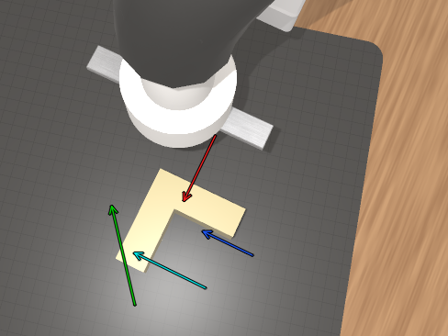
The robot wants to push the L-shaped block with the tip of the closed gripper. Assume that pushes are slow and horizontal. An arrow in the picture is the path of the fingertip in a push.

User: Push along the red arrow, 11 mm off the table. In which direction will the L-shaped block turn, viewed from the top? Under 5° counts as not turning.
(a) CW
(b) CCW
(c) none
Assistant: c
